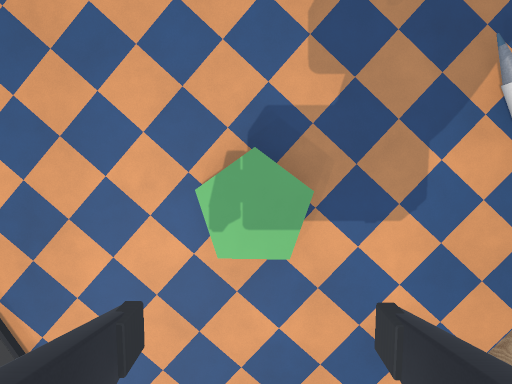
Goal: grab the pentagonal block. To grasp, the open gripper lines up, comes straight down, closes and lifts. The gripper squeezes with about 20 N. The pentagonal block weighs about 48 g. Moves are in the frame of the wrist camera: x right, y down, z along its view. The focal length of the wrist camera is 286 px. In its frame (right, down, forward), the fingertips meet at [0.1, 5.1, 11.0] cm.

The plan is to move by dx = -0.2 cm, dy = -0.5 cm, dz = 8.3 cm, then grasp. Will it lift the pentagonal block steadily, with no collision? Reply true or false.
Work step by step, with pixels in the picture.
Open fingertips: [189, 260] and [320, 261]
Their height above the table: 1.5 cm
Way in: clear.
Between the pads: nothing. They close 0.2 cm short of it.
Answer: false
